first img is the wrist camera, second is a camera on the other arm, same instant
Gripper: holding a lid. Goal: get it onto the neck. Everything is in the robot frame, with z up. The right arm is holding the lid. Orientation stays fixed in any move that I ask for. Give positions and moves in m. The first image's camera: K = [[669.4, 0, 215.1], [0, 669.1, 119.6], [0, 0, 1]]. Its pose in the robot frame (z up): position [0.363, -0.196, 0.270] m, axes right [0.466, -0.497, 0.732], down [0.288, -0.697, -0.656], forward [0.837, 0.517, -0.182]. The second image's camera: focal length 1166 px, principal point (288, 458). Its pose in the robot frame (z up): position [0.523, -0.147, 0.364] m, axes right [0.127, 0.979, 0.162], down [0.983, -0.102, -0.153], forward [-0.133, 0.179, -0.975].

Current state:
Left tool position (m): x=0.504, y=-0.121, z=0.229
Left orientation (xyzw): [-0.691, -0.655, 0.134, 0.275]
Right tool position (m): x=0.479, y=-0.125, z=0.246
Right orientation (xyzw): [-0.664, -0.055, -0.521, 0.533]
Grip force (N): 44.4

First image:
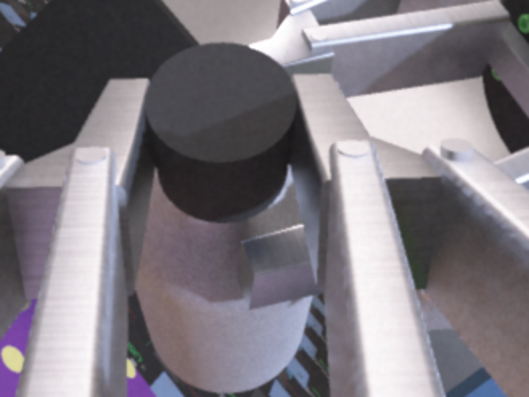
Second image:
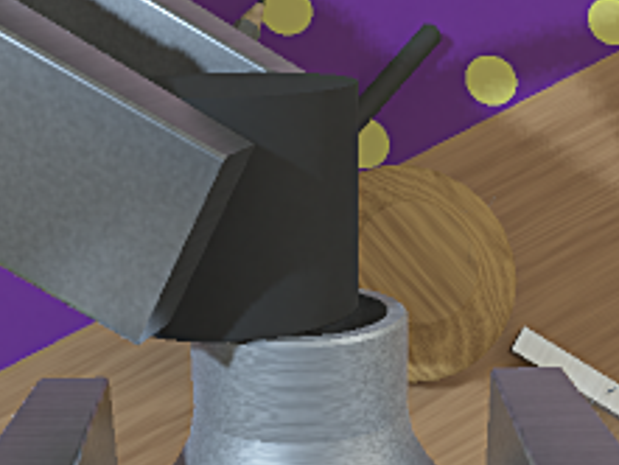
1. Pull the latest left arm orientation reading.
[-0.691, -0.655, 0.134, 0.275]
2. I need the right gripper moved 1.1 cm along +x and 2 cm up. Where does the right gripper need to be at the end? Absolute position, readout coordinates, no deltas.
x=0.490, y=-0.125, z=0.266
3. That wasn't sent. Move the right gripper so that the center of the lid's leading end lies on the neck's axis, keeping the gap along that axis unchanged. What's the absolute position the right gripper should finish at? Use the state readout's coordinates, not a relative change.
x=0.481, y=-0.118, z=0.249
